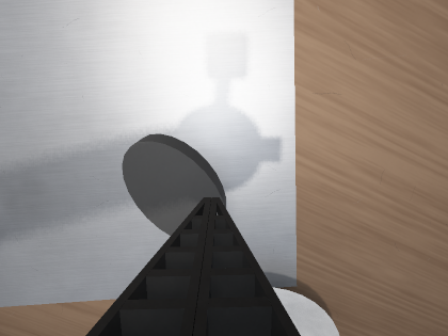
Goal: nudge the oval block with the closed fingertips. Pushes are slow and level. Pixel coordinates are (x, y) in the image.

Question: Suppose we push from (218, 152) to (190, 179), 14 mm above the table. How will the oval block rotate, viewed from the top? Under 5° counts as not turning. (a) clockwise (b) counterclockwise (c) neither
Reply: c
